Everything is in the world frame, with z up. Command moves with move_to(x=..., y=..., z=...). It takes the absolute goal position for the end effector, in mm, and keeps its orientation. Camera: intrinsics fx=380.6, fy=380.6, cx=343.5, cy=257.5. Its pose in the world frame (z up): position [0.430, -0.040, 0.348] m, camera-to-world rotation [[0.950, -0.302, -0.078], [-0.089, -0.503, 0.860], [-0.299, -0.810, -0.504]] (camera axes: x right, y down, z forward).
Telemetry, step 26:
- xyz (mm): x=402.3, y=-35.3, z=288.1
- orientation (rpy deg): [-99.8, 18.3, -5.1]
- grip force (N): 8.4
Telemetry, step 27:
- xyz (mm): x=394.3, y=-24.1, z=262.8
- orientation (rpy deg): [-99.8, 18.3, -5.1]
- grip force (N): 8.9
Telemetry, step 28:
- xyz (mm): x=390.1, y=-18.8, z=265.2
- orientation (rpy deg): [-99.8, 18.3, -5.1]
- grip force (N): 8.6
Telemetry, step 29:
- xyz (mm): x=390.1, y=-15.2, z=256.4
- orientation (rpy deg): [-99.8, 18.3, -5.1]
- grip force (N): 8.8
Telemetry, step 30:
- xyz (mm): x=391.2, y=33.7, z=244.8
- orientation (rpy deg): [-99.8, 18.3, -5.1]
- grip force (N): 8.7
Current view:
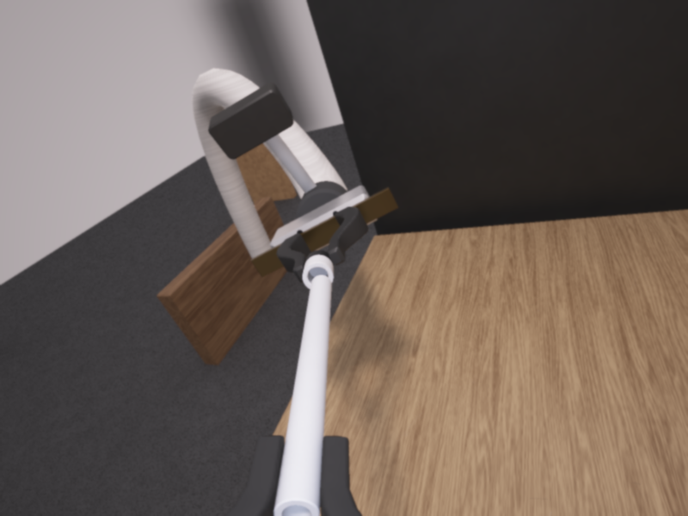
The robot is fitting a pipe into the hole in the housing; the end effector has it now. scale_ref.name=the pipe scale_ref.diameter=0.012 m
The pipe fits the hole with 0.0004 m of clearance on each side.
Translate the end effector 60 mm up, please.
move_to(x=391.2, y=33.7, z=304.8)
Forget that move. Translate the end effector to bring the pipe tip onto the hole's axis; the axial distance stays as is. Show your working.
Now at x=391.2, y=33.7, z=244.8
Move by x=-2.0, y=0.4, z=1.8
x: 391.2 - 2.0 = 389.2
y: 33.7 + 0.4 = 34.1
z: 244.8 + 1.8 = 246.6
Answer: move_to(x=389.2, y=34.1, z=246.6)
